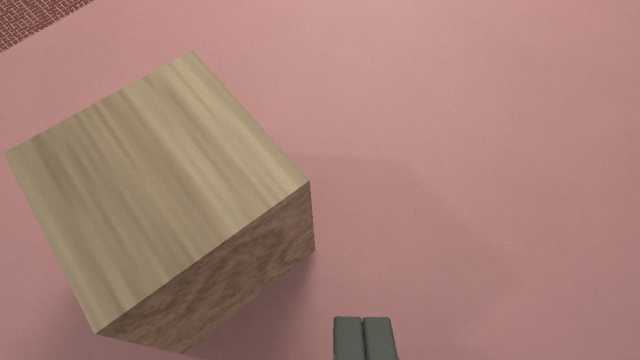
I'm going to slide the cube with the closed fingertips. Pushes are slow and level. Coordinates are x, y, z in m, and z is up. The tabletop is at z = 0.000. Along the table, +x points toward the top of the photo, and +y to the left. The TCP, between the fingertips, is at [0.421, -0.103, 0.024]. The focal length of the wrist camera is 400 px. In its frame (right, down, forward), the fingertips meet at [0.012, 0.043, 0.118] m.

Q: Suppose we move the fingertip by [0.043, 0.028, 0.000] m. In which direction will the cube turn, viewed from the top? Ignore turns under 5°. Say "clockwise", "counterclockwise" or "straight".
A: counterclockwise

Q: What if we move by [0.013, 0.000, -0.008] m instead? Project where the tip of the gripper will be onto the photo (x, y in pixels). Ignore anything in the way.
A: [357, 287]
